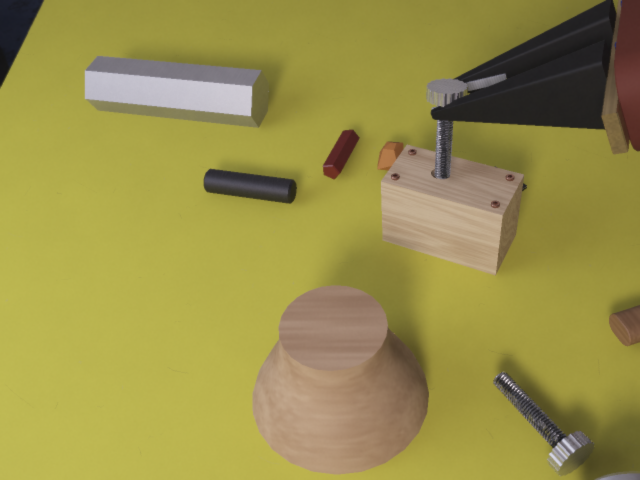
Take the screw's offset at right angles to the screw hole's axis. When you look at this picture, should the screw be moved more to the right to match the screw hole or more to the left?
left
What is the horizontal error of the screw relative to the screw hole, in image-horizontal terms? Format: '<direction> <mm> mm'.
right 2 mm
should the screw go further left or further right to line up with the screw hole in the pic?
further left
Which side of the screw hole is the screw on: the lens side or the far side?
the lens side
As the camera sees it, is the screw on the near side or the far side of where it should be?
the near side
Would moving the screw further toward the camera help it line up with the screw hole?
No
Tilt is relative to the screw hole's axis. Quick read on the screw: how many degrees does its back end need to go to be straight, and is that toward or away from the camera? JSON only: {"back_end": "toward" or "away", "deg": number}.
{"back_end": "toward", "deg": 11.9}
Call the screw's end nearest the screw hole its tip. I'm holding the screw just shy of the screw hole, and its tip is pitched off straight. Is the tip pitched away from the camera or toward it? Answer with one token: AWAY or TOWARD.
TOWARD
